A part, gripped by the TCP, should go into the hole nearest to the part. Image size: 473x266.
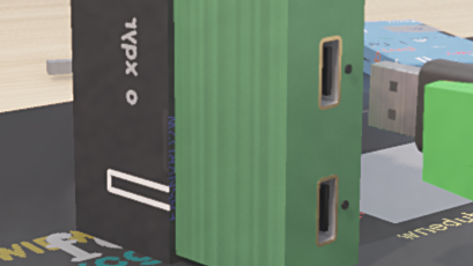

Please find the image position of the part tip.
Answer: (376, 93)
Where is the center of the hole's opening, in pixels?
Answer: (330, 72)
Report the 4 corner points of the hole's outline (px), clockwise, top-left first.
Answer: (322, 42), (339, 38), (337, 102), (320, 106)
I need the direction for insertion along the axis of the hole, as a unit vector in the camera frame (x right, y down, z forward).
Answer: [-0.67, -0.15, 0.73]
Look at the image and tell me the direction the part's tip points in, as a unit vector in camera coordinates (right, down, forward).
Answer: [-0.63, -0.18, 0.76]
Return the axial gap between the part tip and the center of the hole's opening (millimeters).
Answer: 10.7 mm
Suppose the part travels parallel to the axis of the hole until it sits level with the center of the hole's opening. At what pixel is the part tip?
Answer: (331, 85)
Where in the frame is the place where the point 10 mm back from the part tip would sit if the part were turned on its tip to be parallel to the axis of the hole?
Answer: (421, 101)
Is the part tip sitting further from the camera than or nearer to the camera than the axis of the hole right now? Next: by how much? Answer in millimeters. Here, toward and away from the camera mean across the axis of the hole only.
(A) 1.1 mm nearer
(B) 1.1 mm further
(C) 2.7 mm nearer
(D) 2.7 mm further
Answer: B
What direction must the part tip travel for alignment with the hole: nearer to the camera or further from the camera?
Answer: Nearer
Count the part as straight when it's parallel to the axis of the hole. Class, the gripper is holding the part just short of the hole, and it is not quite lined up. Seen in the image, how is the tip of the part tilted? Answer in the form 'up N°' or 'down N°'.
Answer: up 2°
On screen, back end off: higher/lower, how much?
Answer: Lower, 2°
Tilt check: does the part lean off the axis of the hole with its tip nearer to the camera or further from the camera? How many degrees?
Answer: Further, 3°
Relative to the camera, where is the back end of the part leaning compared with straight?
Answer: Toward the camera
